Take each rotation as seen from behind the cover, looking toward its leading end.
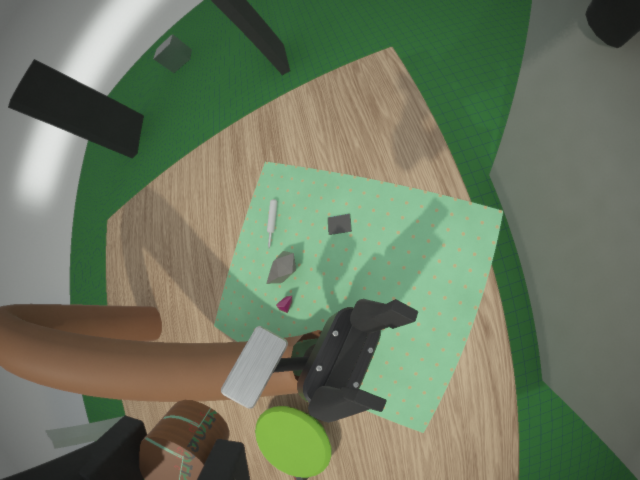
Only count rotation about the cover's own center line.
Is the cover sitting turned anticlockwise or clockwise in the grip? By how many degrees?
clockwise, 19.7°

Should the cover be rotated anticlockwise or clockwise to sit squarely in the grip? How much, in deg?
anticlockwise, 19.7°
